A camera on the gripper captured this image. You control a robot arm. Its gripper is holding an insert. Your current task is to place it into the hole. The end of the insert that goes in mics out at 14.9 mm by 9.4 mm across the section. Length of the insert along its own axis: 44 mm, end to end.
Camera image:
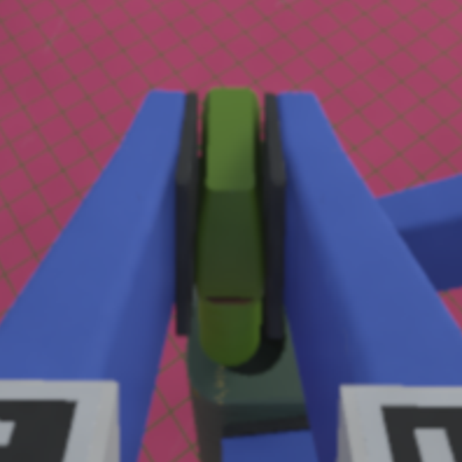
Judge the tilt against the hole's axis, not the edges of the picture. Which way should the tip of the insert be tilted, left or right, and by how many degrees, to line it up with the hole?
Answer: Right, 3 degrees
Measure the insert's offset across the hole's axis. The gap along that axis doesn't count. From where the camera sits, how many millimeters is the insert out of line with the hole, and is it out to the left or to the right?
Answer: 3.1 mm, to the left
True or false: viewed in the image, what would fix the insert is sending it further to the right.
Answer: True
